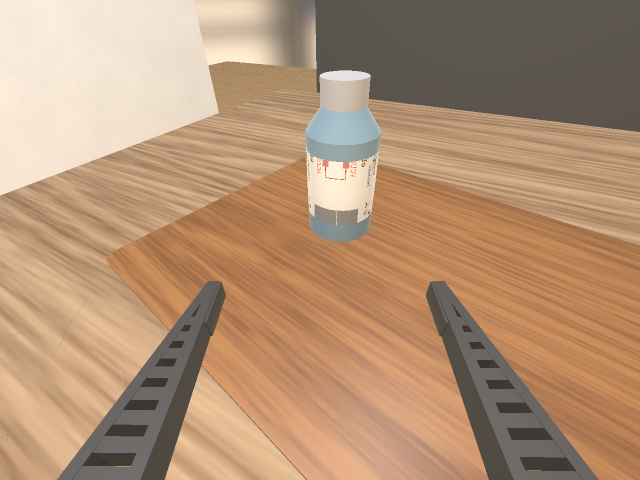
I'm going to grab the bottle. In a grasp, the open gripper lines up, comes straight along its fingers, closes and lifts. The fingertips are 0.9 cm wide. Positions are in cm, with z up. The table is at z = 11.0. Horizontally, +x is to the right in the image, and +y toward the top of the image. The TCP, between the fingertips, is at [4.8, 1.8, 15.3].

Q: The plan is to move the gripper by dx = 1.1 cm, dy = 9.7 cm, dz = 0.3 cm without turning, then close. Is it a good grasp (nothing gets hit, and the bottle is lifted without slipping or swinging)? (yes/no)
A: yes

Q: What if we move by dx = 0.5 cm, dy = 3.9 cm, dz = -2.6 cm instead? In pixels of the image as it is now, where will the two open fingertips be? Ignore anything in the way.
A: [259, 265] and [405, 265]

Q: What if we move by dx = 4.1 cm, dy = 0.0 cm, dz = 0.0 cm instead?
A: [324, 287] and [530, 287]

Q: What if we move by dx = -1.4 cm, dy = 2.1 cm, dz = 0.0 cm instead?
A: [204, 254] and [383, 253]

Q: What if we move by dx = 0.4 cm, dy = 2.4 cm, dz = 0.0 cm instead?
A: [244, 249] and [421, 249]
